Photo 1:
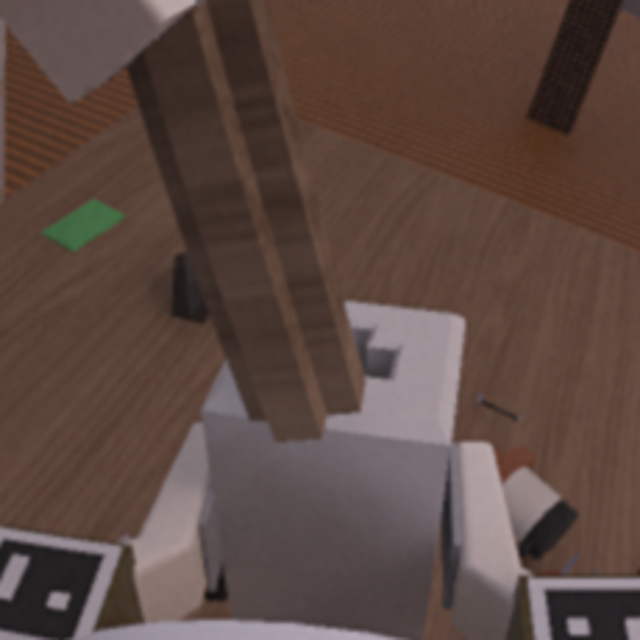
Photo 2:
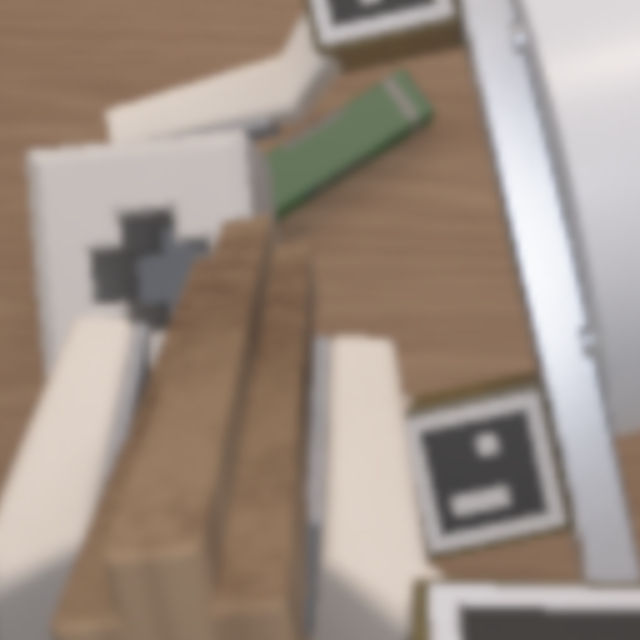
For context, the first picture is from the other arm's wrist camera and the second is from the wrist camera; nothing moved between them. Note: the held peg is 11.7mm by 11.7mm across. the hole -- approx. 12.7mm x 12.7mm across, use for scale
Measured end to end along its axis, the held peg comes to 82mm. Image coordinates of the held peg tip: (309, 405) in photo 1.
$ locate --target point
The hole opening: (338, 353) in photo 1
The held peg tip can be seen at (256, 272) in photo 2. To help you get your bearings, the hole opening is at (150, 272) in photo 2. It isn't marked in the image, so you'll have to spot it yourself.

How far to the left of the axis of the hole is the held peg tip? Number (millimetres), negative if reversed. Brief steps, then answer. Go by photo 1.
Tip at (309, 405), hole at (338, 353)
Gap along the axis ≈ 1.5 mm
Pushed straight in, it lands at (309, 416)
Its miss has a component of 29.0 px to the left
Scale that way ≈ 9.2 px/mm
Offset = 29.0 / 9.2 = 3.2 mm
Final answer: +3.2
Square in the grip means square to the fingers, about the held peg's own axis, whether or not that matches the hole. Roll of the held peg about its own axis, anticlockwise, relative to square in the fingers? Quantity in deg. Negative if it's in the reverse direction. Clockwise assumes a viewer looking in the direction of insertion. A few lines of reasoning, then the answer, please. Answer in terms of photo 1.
Across its tip, its midline runs from (259, 409) to (360, 400)
Square in the fingers, that would run from (263, 401) to (357, 408)
So it's rolled about 13° anticlockwise
Final answer: +13
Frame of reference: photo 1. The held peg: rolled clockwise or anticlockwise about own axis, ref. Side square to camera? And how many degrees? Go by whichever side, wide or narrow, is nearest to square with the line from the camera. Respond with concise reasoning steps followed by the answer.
Across its tip, its midline runs from (259, 409) to (360, 400)
Square to the camera, that would run from (258, 421) to (359, 388)
So it's rolled about 21° clockwise
Final answer: 21° clockwise
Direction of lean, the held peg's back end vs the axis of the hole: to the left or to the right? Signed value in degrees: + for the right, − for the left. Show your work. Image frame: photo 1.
Tip at (309, 405)
30 mm back along its center line: (224, 132)
If it were straight, that would be at (307, 129)
The difference has a component of 84.5 px to the left
At about 11.82 px/mm, that's 84.5 / 11.82 = 7.1 mm
Its back end leans asin(7.1 / 30) = 14° that way, so its tip points to the right
Final answer: -14
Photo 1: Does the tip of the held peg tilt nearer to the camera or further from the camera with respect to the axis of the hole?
nearer
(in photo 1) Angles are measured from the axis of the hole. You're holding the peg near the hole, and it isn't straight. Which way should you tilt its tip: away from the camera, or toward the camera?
away
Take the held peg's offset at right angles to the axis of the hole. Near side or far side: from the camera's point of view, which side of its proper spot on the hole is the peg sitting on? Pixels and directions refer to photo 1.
Near side
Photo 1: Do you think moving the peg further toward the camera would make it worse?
Yes
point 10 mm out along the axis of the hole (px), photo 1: (339, 279)
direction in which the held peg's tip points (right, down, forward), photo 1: [0.19, 0.85, 0.50]
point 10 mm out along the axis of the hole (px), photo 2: (135, 271)
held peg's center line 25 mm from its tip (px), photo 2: (241, 340)
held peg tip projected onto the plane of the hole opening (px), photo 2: (257, 272)
